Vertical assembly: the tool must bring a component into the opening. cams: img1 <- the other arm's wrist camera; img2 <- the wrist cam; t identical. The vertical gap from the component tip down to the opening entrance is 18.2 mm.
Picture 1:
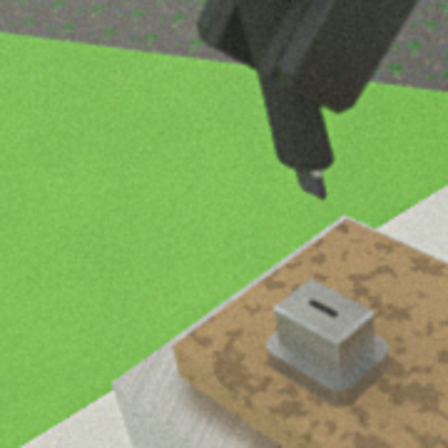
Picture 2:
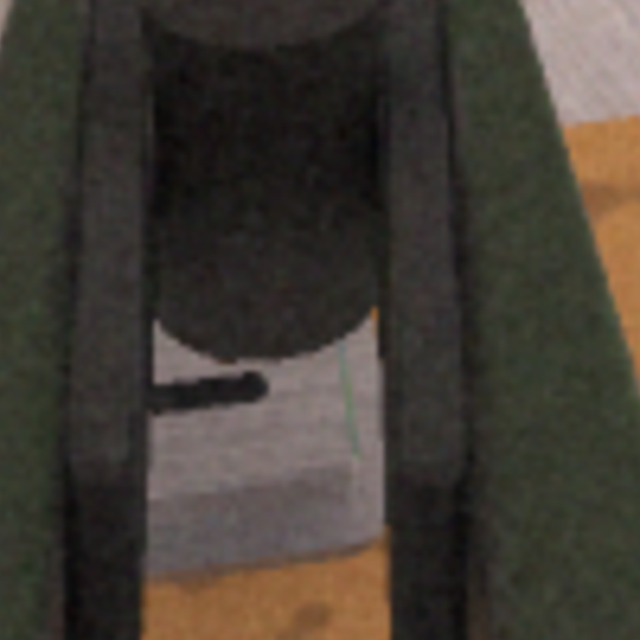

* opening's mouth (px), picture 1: (323, 308)
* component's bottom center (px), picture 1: (313, 194)
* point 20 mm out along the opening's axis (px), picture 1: (312, 194)
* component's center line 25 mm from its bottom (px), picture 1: (274, 30)
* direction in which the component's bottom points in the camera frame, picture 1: [0.15, 0.69, 0.71]
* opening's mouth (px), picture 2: (204, 393)
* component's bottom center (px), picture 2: (266, 351)
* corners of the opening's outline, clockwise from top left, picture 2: (140, 386), (264, 369), (269, 400), (144, 417)
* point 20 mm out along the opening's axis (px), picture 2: (214, 297)
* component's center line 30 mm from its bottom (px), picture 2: (266, 50)
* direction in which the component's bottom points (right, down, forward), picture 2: [0.00, 0.43, 0.90]
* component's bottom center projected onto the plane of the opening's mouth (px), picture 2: (253, 434)
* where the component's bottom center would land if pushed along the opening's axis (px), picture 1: (323, 295)
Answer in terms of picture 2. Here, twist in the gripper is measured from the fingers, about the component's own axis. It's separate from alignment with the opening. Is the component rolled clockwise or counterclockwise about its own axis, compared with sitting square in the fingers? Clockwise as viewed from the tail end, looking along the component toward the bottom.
counterclockwise
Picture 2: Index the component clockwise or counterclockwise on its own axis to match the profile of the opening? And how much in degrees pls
counterclockwise, 1 degree
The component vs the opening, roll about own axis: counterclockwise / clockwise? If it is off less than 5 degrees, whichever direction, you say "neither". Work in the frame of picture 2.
neither
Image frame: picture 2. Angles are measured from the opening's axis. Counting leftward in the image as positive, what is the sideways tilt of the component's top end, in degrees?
2°
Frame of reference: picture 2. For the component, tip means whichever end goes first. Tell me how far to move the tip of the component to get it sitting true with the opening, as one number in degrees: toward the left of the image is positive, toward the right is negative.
2°
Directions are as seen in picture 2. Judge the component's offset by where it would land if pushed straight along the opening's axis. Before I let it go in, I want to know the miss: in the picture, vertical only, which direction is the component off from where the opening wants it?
Down
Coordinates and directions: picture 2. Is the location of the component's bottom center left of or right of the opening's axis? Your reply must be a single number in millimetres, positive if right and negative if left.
2.1
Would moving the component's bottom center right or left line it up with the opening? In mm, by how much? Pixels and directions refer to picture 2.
left, 2.1 mm
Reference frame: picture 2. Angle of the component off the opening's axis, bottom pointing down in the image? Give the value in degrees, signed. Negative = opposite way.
9
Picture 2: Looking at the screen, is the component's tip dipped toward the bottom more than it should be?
Yes
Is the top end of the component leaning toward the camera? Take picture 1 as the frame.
Yes
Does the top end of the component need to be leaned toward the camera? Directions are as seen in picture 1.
No
